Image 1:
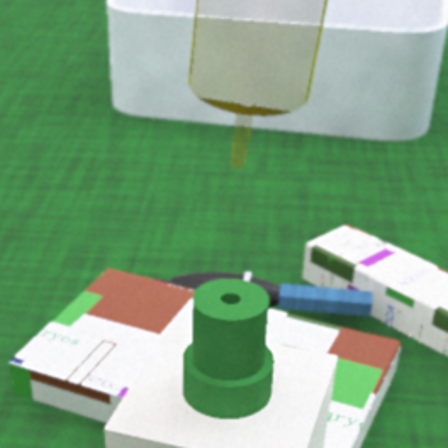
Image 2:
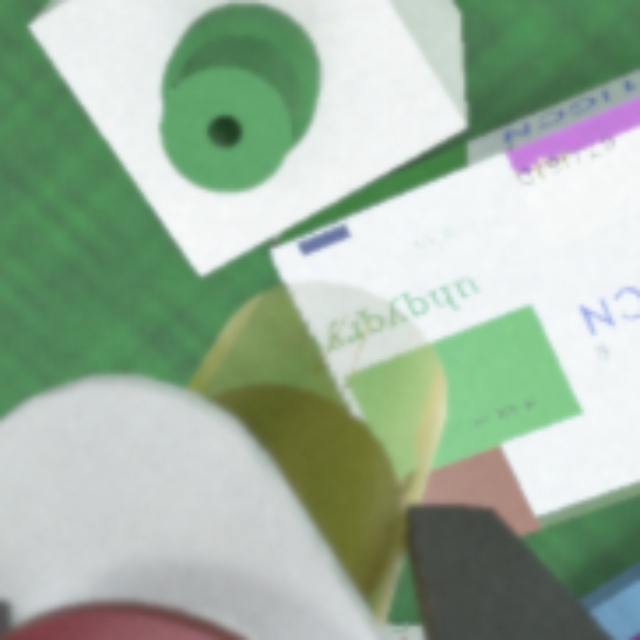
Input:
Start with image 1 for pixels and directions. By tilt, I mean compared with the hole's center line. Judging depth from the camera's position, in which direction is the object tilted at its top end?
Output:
Toward the camera's position
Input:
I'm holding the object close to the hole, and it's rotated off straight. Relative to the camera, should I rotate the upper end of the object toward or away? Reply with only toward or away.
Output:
away
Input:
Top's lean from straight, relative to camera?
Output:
6° toward the camera.
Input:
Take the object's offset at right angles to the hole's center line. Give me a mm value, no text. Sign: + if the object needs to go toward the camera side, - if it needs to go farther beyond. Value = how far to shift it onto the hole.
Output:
21.7
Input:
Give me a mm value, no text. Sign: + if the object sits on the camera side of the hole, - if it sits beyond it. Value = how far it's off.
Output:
-21.7
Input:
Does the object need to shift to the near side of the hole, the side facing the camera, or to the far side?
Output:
near
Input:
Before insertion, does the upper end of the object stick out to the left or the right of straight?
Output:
right
